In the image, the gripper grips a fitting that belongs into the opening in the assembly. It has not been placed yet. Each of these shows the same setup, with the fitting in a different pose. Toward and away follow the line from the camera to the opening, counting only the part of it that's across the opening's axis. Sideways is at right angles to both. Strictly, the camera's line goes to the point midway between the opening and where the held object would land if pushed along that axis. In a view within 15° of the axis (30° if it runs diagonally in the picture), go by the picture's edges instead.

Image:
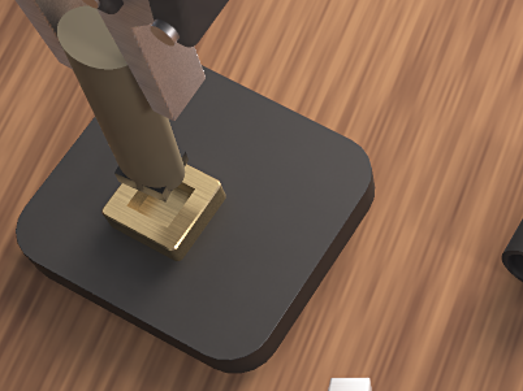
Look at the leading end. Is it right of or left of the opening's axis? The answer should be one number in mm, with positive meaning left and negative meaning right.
-1.5
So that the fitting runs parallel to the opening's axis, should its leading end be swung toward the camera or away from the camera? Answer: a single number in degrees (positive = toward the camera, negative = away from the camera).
9
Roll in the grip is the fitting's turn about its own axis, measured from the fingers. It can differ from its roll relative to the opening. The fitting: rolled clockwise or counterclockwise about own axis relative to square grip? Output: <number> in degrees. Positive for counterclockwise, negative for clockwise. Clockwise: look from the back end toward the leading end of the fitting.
7
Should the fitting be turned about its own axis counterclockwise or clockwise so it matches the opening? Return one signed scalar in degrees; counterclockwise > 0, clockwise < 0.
-7
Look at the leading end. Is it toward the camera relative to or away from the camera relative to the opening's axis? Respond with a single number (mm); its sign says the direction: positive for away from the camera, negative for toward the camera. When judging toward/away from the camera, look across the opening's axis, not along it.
-1.9
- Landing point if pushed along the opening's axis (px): (169, 200)

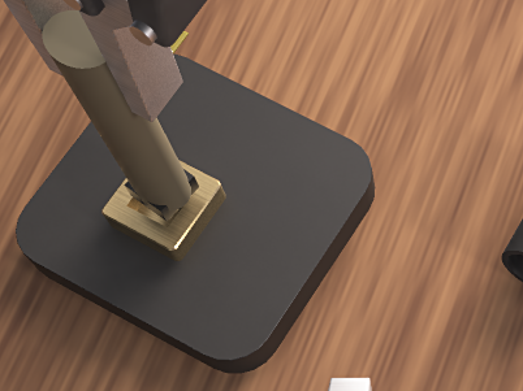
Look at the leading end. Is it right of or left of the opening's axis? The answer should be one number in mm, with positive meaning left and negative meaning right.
-1.7
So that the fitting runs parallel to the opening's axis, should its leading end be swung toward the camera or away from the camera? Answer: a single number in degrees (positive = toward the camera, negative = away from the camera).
0
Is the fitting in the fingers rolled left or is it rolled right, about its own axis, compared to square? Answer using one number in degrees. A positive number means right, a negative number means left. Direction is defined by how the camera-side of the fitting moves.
-8
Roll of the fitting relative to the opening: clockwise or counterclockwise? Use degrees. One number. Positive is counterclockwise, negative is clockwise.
-8
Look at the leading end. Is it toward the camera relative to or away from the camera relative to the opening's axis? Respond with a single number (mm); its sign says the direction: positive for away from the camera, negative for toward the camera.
-1.8
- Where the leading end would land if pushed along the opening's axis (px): (170, 199)

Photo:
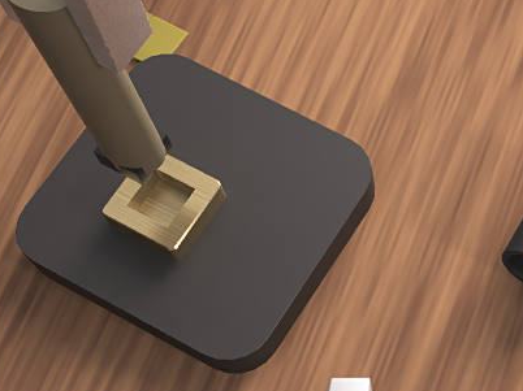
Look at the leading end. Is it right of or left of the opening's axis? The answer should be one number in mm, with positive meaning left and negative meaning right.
0.0
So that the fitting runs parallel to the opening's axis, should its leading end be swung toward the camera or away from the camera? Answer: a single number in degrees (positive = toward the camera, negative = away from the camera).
0
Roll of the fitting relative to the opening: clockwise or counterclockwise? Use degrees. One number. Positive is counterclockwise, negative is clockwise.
0
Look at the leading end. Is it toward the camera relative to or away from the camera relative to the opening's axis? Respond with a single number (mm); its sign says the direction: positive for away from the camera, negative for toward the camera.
0.0
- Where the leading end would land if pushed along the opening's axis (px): (161, 197)

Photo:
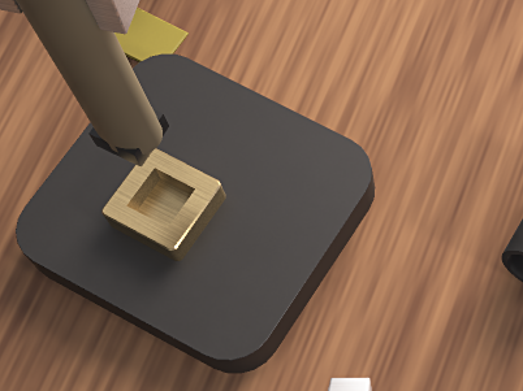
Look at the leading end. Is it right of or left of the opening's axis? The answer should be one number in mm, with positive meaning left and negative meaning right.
-1.4
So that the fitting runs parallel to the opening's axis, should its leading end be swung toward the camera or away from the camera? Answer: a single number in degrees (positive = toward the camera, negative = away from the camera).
0
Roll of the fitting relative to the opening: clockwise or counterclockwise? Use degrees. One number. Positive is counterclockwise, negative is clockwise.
2
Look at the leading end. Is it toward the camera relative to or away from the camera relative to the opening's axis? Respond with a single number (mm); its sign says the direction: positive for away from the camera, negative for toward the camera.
1.0
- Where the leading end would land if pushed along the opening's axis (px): (164, 192)
